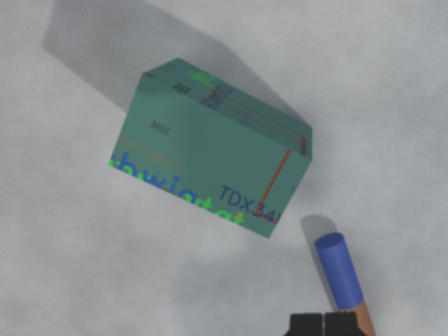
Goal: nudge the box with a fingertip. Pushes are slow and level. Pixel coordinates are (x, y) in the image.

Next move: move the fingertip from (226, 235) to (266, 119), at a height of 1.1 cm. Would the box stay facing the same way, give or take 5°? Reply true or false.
false
